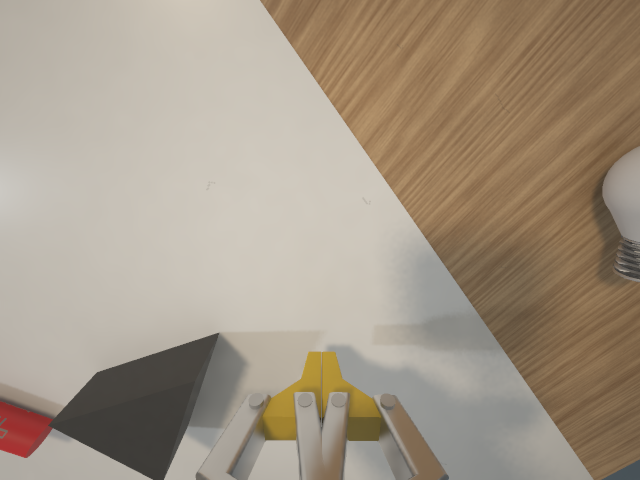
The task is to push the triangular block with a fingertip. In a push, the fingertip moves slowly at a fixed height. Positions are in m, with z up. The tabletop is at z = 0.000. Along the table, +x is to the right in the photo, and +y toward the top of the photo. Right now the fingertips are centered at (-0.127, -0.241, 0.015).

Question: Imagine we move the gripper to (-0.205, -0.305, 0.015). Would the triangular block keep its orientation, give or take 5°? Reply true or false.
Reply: false
